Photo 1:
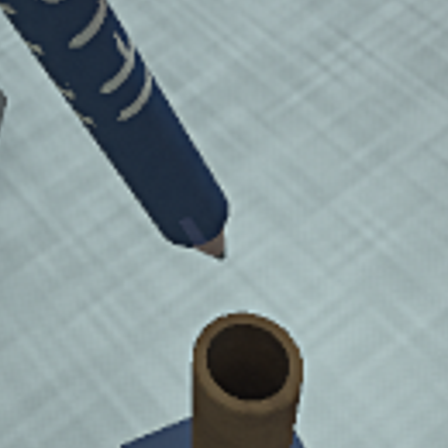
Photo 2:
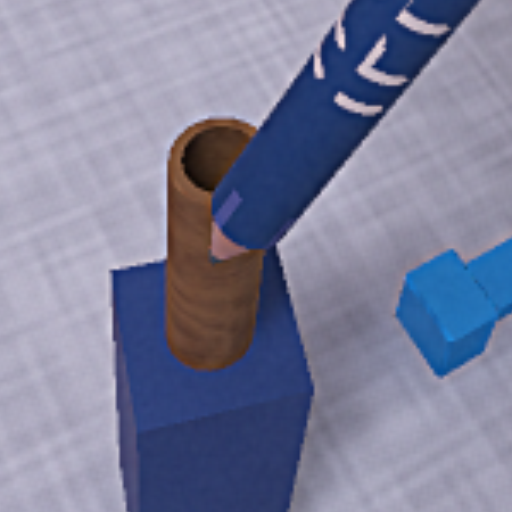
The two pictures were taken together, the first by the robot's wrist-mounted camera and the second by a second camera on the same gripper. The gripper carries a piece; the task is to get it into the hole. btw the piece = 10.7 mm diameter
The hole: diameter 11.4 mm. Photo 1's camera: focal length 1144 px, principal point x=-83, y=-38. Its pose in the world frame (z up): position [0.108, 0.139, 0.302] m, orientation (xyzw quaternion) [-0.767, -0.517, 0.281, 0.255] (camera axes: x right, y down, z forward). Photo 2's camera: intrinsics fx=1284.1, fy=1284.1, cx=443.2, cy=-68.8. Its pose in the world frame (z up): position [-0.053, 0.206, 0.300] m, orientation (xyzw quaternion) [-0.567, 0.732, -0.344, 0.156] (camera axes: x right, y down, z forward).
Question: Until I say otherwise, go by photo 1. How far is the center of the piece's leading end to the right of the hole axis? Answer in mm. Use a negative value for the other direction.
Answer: -4.6
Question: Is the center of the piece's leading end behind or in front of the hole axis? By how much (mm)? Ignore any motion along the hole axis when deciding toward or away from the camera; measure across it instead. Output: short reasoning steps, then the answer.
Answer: Photo 1: bottom at x=221, y=257, hole at x=247, y=361
Photo 2: bottom at x=212, y=260, hole at x=221, y=159
Let g be the gap along the axis, d the offset away from photo 1's camera, and s the offset to the right in photo 1
s ≈ -4.6 mm
In photo 1 it looks 14.1 mm out along the axis: 0.41 g + 0.91 d + 0.03 s = 14.1
In photo 2 it looks -13.4 mm out along the axis: 0.55 g - 0.8 d + 0.25 s = -13.4
Solving: g = 0.3 mm, d = 15.5 mm
Answer: 15.5 mm behind
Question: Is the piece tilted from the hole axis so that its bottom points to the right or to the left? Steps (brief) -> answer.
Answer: Bottom at x=221, y=257
50 mm back along its center line: x=100, y=74
If it were straight, that would be at x=230, y=49
The difference has a component of 127.7 px to the left
At about 8.46 px/mm, that's 127.7 / 8.46 = 15.1 mm
Its tail end leans asin(15.1 / 50) = 18° that way, so its bottom points to the right
Answer: right
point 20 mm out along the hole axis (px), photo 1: x=253, y=294
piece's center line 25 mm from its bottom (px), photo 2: x=283, y=169
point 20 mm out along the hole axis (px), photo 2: x=227, y=75
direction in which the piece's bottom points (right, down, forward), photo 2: [-0.46, 0.61, 0.64]
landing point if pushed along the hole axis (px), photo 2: x=212, y=261
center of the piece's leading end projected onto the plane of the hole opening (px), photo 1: x=221, y=258
